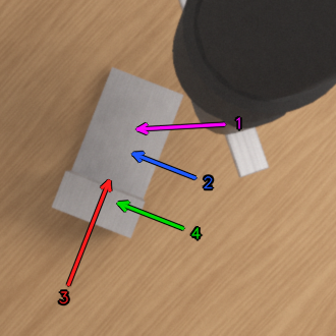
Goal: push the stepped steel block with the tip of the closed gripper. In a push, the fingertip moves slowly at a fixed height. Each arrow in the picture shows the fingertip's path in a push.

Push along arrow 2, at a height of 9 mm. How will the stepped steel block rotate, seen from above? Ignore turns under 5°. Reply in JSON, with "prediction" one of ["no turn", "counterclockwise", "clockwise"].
{"prediction": "counterclockwise"}
